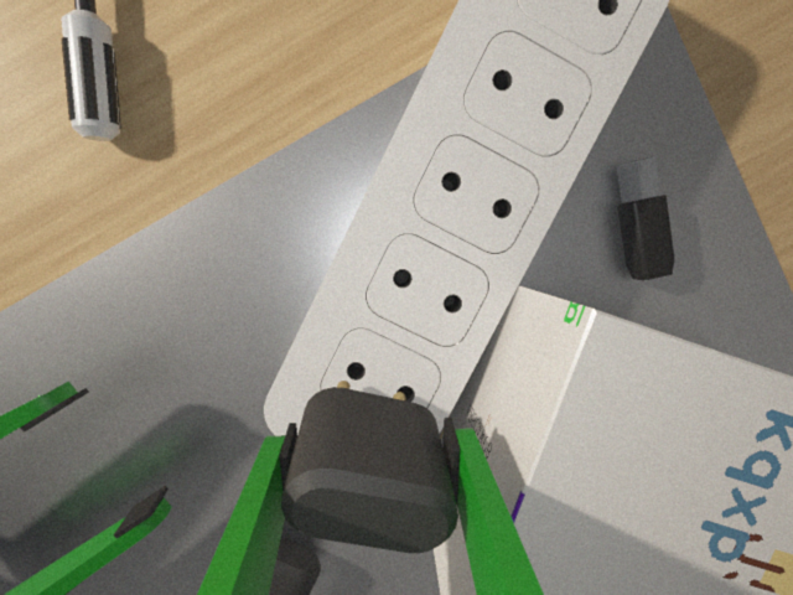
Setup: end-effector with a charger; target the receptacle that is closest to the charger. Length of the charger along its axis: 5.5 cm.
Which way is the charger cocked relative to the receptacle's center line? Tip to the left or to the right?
Left
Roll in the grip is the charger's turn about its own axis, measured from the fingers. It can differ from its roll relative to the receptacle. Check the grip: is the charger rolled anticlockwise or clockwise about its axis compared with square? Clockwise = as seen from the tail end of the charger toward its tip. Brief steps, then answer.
Across its tip, its midline runs from (337, 384) to (404, 398)
Square in the fingers, that would run from (336, 392) to (406, 390)
So it's rolled about 16° clockwise
So: Clockwise
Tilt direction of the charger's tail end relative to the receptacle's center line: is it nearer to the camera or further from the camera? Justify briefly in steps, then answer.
If it were straight, the charger would be seen about 19° from end-on
It's seen about 30° from end-on
Its tail end leans 30 - 19 = 11° further from the camera, so its tip points nearer to the camera
So: Further
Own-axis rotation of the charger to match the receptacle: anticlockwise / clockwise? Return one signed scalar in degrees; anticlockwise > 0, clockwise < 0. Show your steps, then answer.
Across its tip, its midline runs from (337, 384) to (404, 398)
Matched to the receptacle, that would run from (340, 378) to (402, 404)
So it's rolled about 11° anticlockwise
So: -11
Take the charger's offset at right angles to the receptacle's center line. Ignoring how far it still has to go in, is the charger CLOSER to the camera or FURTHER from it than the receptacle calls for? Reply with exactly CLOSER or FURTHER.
FURTHER
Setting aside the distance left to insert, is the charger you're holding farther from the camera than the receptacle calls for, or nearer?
Farther
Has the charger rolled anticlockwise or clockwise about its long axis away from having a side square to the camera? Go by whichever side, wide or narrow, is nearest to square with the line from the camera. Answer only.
Clockwise
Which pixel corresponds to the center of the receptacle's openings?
(380, 382)
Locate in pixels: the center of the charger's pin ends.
(371, 391)
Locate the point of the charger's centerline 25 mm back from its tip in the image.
(371, 436)
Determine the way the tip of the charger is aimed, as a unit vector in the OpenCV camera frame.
[-0.07, -0.33, 0.94]
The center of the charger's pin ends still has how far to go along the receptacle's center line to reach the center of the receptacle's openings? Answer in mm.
3.8 mm
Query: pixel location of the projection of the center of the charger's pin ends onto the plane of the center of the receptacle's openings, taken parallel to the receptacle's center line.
(372, 387)
